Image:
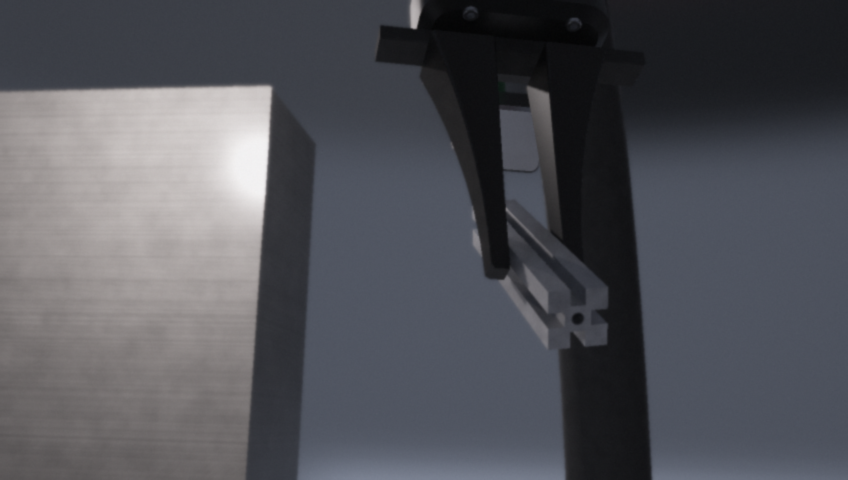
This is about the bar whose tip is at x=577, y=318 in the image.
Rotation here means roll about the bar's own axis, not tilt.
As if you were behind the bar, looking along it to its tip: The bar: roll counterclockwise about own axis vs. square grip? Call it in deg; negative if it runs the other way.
-8
